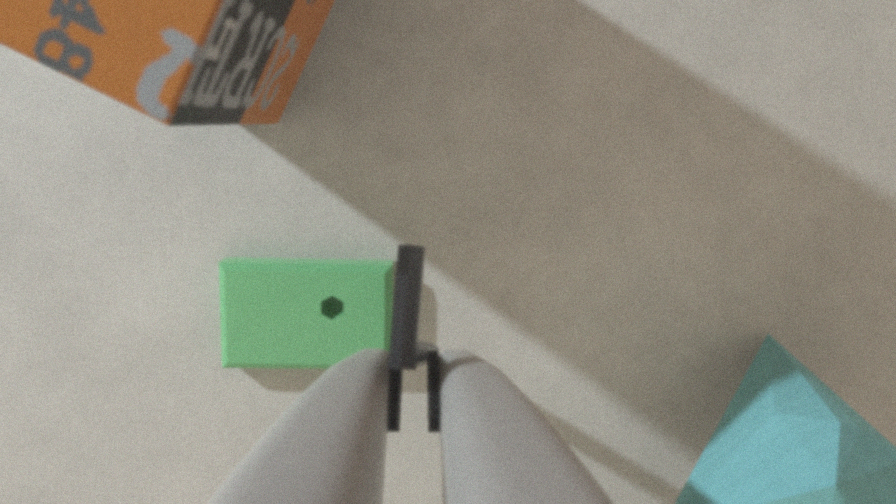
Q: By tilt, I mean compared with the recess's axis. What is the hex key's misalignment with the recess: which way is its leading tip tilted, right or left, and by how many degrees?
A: Right, 9 degrees
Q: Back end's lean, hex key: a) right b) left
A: b
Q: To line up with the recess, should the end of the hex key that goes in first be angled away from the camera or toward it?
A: toward
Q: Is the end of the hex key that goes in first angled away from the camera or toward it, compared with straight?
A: away
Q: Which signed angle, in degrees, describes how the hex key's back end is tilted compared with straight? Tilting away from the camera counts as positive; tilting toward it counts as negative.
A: -16°
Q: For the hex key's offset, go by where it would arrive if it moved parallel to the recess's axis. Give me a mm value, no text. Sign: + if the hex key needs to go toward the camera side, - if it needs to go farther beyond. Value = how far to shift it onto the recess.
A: 5.5
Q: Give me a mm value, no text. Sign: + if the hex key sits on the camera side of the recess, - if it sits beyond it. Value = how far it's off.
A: -5.5
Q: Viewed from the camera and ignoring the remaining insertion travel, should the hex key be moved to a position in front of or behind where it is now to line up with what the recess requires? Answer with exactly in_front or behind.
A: in_front
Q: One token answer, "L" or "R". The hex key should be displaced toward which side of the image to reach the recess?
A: L
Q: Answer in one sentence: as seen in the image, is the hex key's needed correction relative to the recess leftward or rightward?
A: Its needed correction is leftward.
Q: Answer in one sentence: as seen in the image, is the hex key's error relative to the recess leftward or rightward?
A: Its error is rightward.
